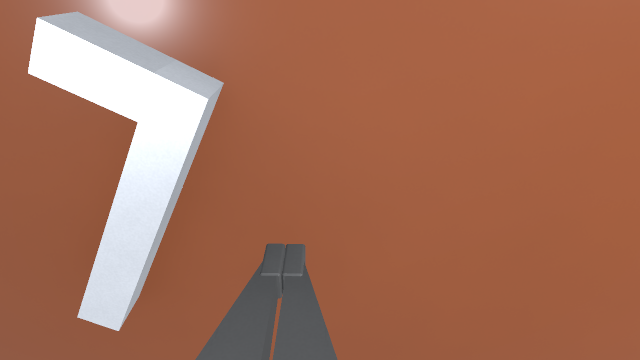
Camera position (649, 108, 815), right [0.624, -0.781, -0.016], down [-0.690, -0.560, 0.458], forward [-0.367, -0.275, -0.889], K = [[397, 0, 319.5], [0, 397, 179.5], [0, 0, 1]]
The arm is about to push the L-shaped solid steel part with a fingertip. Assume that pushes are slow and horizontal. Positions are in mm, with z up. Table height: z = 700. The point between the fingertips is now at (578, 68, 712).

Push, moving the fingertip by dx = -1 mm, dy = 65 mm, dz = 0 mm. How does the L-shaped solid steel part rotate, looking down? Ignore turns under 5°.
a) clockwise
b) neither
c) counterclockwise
c

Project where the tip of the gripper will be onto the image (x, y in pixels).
(96, 138)

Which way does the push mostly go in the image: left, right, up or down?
left

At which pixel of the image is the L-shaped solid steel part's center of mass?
(137, 181)

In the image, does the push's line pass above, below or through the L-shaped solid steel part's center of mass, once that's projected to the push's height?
Above it
